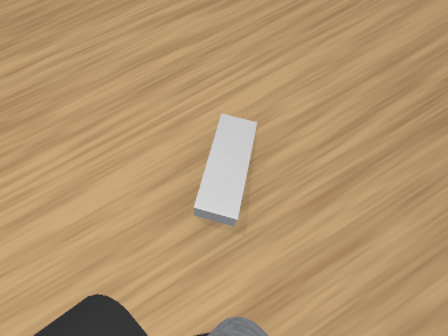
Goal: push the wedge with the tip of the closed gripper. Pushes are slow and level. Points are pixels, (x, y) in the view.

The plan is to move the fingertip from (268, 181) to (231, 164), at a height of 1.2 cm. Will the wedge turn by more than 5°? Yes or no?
Yes
